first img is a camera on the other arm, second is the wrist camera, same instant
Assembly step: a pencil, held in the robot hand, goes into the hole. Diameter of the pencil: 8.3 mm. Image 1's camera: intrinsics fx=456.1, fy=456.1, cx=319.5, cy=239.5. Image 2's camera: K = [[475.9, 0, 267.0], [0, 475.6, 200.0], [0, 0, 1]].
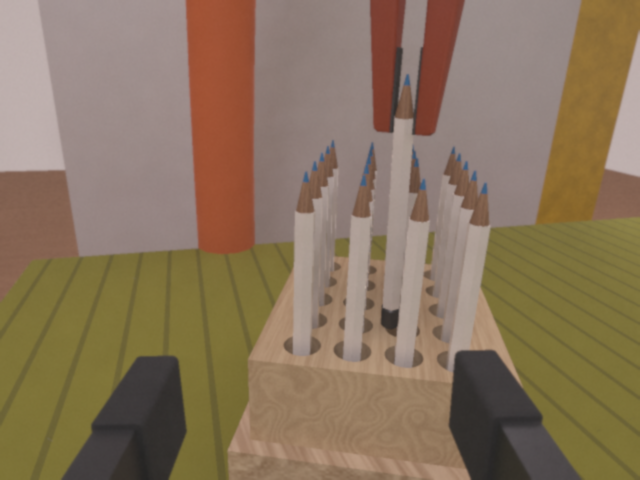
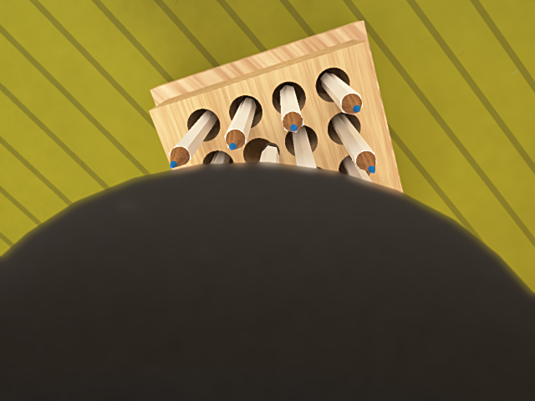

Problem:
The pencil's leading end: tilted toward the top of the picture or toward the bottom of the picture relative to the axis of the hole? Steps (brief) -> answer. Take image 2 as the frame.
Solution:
Leading end at (271, 150)
30 mm back along its center line: (269, 160)
If it were straight, that would be at (270, 167)
The difference has a component of 6.8 px toward the top of the picture
At about 2.26 px/mm, that's 6.8 / 2.26 = 3.0 mm
Its rear end leans asin(3.0 / 30) = 6° that way, so its leading end points toward the bottom of the picture
=> Down

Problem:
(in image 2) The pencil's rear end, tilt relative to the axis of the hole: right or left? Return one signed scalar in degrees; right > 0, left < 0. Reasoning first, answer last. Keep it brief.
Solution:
Leading end at (271, 150)
30 mm back along its center line: (269, 160)
If it were straight, that would be at (270, 167)
The difference has a component of 0.4 px left
At about 2.34 px/mm, that's 0.4 / 2.34 = 0.2 mm
Its rear end leans asin(0.2 / 30) = 0° that way
=> 0

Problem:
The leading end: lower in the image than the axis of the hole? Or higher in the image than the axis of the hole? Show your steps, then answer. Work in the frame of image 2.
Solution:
Leading end at (271, 150), hole at (259, 153)
Gap along the axis ≈ 1.5 mm
Pushed straight in, it lands at (271, 150)
Its miss has a component of 3.9 px toward the top of the picture
Scale that way ≈ 1.98 px/mm
Offset = 3.9 / 1.98 = 2.0 mm
=> Higher
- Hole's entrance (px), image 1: (402, 329)
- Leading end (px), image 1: (389, 325)
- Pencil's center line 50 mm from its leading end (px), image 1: (396, 225)
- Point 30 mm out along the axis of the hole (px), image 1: (409, 269)
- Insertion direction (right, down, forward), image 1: [-0.03, 0.94, 0.35]
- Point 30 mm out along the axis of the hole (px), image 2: (256, 170)
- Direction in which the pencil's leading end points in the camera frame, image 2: [0.02, -0.24, 0.97]
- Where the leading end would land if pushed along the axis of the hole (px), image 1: (389, 328)
